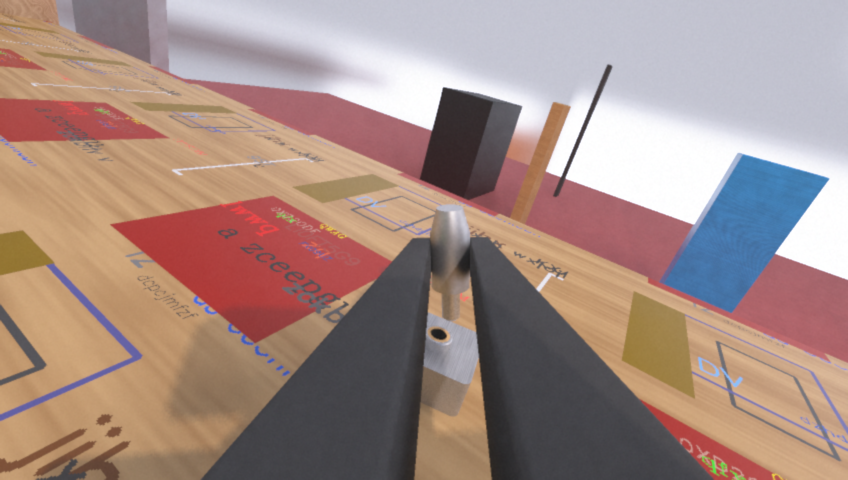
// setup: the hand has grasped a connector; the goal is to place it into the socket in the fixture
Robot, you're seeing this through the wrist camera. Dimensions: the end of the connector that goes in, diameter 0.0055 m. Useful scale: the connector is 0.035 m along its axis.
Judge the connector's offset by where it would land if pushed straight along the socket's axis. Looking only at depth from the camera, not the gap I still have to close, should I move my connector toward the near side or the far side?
Toward the far side.

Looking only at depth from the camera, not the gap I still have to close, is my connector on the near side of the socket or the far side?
It's on the near side.

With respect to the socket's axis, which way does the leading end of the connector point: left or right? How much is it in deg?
right, 16.7 degrees

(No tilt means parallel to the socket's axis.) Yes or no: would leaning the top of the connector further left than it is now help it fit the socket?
no

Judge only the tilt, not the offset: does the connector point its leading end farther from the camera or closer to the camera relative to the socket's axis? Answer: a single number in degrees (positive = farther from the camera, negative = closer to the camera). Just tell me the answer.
-1.4

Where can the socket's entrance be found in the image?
(438, 334)

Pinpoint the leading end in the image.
(450, 318)

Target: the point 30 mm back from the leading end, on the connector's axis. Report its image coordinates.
(449, 223)

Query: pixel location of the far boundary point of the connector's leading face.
(452, 314)

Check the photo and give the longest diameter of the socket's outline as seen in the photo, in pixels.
17 px

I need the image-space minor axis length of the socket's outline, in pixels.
11 px

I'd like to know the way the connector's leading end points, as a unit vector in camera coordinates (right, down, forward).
[0.03, 0.94, 0.34]

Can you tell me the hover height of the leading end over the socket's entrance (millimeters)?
17 mm

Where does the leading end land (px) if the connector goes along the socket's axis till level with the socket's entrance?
(436, 360)

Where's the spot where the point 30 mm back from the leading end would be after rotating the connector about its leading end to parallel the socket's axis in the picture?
(480, 230)
